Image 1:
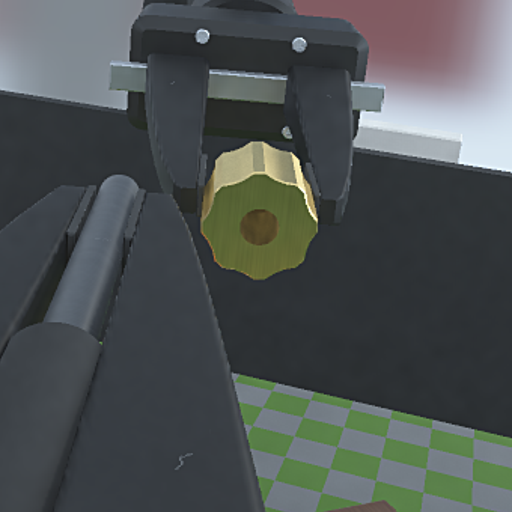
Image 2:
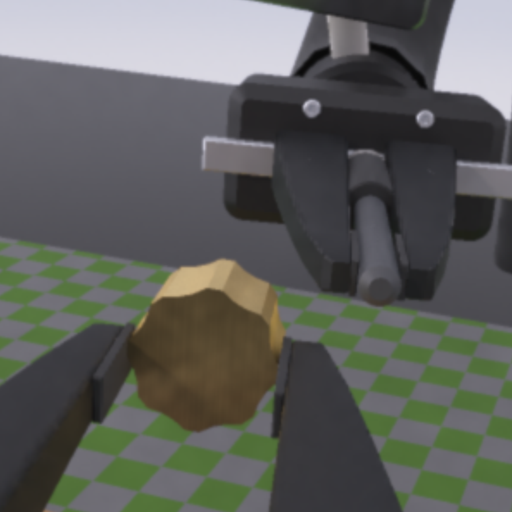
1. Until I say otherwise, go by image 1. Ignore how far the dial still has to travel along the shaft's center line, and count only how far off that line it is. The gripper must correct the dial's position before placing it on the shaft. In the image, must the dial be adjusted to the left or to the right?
To the left

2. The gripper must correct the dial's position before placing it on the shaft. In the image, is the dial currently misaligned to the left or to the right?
To the right

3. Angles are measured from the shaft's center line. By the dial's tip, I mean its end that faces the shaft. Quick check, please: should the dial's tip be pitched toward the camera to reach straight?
Yes

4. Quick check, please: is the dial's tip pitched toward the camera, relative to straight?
No

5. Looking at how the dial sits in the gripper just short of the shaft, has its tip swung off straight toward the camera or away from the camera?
Its tip has swung 2° away from the camera.

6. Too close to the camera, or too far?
Too far.

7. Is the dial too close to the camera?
No.
